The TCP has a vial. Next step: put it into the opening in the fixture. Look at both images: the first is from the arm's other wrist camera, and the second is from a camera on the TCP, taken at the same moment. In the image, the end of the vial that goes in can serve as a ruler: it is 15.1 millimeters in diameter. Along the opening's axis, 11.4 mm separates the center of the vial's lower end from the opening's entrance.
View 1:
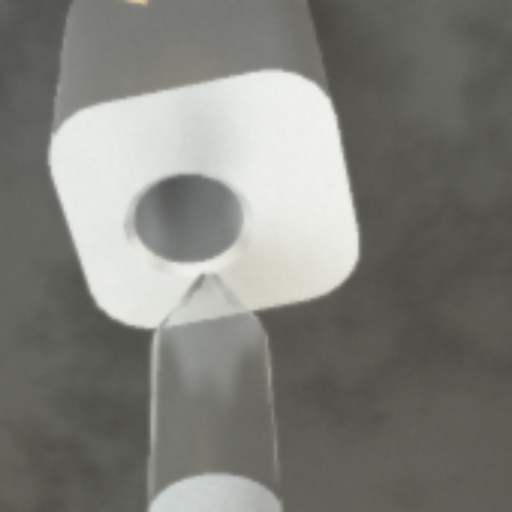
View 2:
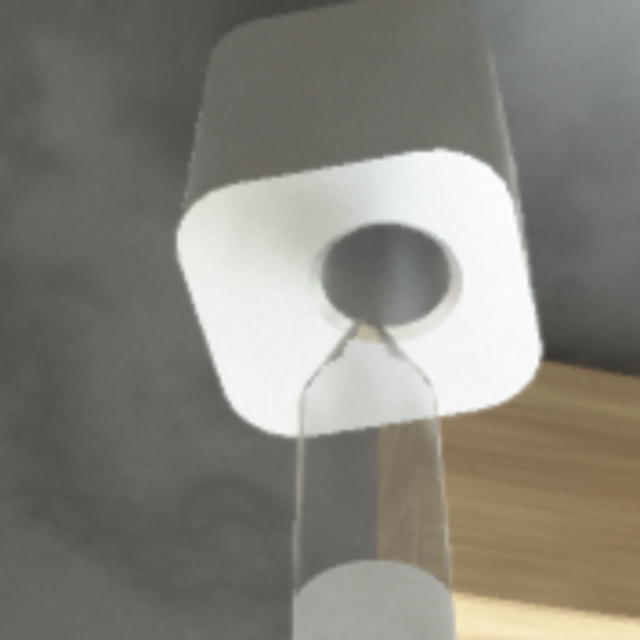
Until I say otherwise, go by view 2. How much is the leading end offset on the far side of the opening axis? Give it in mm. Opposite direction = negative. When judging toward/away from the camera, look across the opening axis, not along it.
-1.8

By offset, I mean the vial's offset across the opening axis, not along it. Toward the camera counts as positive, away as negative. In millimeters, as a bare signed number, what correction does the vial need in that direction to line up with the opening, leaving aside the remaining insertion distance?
-1.8

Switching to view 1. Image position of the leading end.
(208, 282)

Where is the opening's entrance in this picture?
(189, 225)

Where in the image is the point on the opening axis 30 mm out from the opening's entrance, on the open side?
(195, 361)

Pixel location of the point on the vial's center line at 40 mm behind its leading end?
(214, 494)

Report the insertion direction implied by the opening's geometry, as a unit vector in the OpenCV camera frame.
[-0.02, -0.39, 0.92]

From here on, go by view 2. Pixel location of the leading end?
(365, 330)

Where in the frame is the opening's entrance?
(385, 283)

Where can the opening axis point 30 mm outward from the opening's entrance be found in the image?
(387, 450)

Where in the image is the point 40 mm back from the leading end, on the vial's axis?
(372, 584)

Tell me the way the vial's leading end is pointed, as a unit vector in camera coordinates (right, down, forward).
[0.00, -0.40, 0.92]

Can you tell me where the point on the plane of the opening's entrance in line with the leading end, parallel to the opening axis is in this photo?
(366, 272)

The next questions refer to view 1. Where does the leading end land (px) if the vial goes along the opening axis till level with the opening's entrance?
(205, 235)
